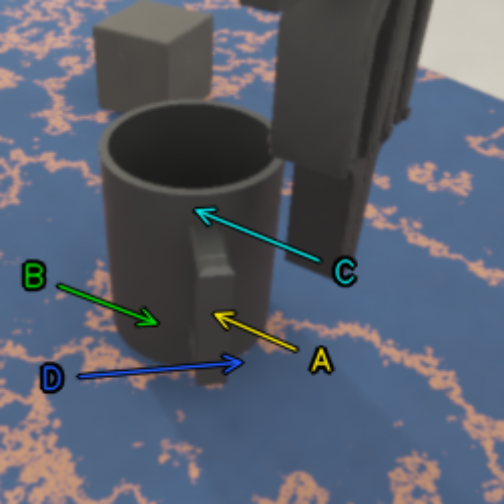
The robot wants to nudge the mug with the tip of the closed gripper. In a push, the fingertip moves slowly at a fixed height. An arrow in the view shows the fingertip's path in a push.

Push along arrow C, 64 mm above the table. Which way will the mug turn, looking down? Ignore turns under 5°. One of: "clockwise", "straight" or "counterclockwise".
straight
